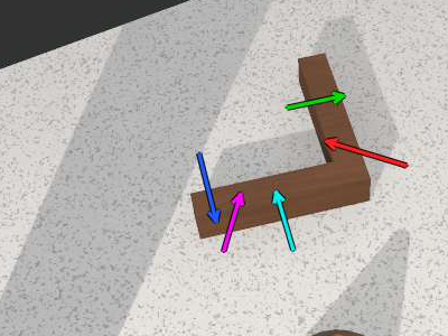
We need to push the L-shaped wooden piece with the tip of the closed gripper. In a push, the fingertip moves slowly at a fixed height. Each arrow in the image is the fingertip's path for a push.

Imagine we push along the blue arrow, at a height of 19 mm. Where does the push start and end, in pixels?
From [199, 154] to [215, 220]

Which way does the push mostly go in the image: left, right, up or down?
down

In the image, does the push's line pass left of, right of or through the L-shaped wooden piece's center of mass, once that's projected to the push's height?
Left of it

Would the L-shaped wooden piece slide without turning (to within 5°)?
No
